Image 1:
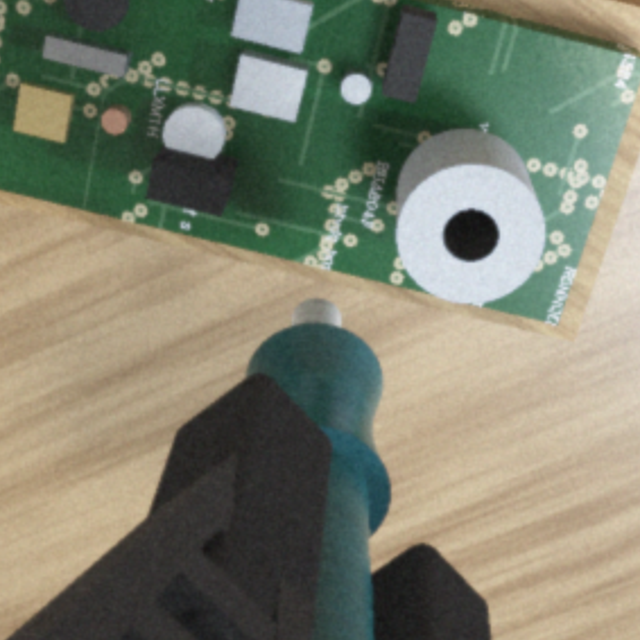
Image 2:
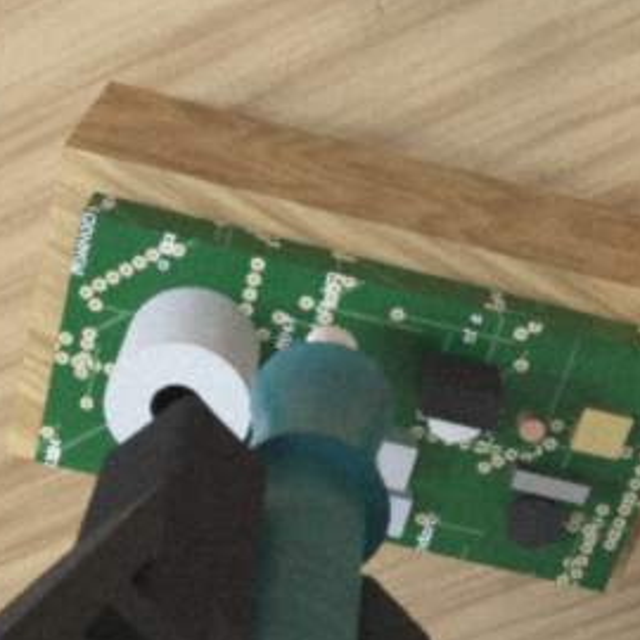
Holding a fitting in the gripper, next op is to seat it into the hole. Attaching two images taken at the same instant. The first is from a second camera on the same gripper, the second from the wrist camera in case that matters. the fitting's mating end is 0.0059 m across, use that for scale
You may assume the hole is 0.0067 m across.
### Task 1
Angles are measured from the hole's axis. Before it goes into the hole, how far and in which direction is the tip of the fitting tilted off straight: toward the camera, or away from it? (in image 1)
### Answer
3° toward the camera

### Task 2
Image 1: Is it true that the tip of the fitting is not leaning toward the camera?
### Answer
No

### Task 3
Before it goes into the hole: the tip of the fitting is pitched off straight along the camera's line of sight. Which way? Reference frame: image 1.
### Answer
Toward the lens

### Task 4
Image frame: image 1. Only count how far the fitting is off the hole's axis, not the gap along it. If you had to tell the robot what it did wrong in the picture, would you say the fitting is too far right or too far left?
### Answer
I'd say it's too far left.

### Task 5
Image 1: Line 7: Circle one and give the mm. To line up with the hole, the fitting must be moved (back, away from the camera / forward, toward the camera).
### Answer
Forward, toward the camera, 9.6 mm

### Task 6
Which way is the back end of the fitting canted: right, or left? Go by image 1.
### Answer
It's canted right.

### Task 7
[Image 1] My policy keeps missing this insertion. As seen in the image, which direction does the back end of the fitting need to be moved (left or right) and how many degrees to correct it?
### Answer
Left, 3 degrees

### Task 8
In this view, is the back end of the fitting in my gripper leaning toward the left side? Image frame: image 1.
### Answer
No
